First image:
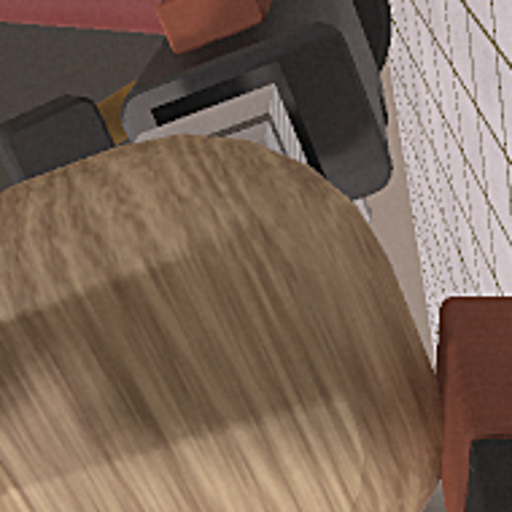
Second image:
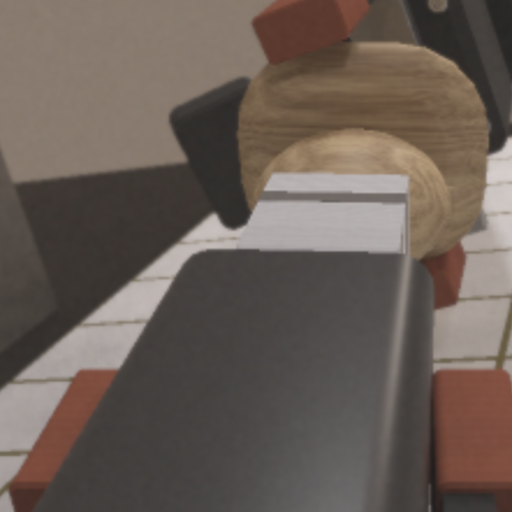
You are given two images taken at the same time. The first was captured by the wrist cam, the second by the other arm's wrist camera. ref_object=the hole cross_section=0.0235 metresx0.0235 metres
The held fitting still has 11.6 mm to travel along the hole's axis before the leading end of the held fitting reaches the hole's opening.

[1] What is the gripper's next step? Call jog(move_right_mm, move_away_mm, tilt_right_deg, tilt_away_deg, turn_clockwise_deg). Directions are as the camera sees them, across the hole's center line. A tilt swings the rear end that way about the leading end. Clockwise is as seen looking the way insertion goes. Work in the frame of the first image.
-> jog(-0.1, -0.2, 0, 0, 0)

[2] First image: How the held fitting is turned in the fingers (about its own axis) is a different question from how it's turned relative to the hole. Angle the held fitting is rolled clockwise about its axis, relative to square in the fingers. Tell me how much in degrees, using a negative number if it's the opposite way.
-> -21

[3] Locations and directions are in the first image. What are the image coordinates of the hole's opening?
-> [240, 146]

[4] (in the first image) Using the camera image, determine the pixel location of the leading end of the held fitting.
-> [235, 170]

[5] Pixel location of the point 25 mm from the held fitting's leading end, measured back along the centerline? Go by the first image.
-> [221, 232]

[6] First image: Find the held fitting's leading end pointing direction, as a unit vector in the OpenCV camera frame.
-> [-0.02, -0.38, 0.93]

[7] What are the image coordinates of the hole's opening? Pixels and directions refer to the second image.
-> [307, 365]

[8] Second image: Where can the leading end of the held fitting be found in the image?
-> [320, 320]

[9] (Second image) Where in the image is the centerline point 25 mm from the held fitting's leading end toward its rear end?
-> [340, 246]

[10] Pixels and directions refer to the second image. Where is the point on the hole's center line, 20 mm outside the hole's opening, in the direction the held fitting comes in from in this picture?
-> [326, 292]

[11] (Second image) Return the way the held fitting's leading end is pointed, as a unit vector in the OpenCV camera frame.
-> [-0.05, 0.49, -0.87]

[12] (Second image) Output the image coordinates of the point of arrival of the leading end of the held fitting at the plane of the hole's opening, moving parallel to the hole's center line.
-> [308, 365]

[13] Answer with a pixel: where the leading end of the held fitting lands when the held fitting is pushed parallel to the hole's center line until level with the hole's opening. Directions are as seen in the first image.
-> [240, 147]
